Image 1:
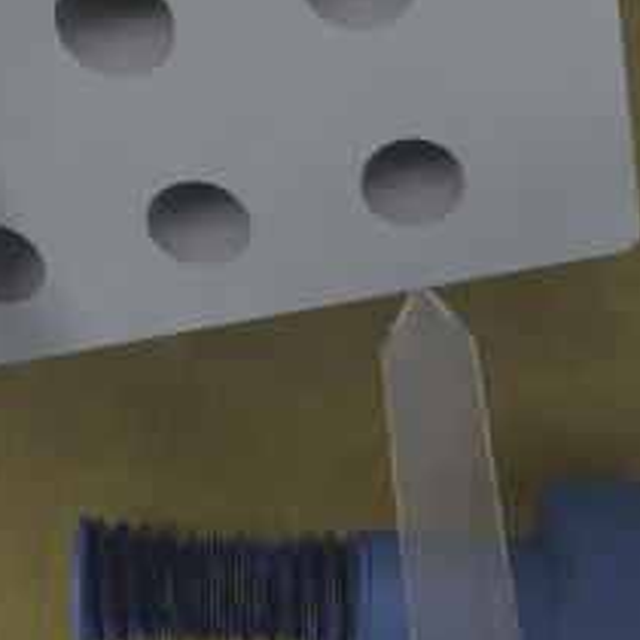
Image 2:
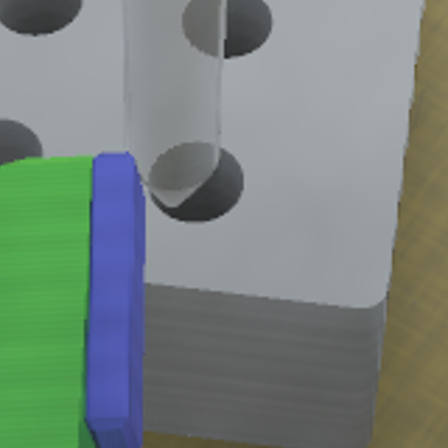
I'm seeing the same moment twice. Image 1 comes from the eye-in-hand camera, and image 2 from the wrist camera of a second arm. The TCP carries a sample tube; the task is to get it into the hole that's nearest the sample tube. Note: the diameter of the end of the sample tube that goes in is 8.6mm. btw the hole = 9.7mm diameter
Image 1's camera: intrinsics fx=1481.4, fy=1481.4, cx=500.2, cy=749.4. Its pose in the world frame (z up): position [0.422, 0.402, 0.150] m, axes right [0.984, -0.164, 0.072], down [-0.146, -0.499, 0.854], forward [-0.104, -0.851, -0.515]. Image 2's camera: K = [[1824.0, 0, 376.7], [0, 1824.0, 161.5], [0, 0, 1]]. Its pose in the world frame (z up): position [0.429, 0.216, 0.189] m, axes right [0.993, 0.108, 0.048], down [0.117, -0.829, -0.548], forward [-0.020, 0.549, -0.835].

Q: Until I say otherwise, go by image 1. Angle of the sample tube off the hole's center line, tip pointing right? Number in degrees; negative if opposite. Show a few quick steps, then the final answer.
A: Tip at (421, 296)
30 mm back along its center line: (452, 539)
If it were straight, that would be at (438, 548)
The difference has a component of 14.9 px right
At about 12.11 px/mm, that's 14.9 / 12.11 = 1.2 mm
Its tail end leans asin(1.2 / 30) = 2° that way, so its tip points left
So: -2
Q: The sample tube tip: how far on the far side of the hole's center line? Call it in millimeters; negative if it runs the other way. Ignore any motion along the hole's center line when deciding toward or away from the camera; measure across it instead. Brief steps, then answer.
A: Image 1: tip at (421, 296), hole at (412, 184)
Image 2: tip at (172, 197), hole at (196, 181)
Let g be the gap along the axis, d the offset away from image 1's camera, and s the offset to the right in image 1
s ≈ 0.2 mm
In image 1 it looks 9.8 mm out along the axis: 0.62 g + 0.79 d = 9.8
In image 2 it looks -1.3 mm out along the axis: 0.54 g - 0.78 d - 0.31 s = -1.3
Solving: g = 7.3 mm, d = 6.7 mm
So: 6.7
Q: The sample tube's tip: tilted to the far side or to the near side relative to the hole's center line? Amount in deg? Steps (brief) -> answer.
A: If it were straight, the sample tube would be seen about 42° from end-on
It's seen about 40° from end-on
Its tail end leans 42 - 40 = 2° to the near side, so its tip points to the far side
So: far side, 2 degrees
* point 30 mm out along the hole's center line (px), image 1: (428, 426)
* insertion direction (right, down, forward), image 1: [-0.07, -0.85, 0.51]
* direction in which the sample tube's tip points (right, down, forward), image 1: [-0.11, -0.83, 0.54]
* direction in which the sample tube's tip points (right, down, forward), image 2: [-0.10, 0.56, 0.82]
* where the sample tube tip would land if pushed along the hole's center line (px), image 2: (175, 237)
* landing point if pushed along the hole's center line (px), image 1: (418, 243)
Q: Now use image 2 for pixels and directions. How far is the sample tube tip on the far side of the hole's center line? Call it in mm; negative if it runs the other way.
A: -6.3
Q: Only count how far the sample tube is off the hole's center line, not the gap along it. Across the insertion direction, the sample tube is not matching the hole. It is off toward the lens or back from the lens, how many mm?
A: Toward the lens, 6.3 mm.
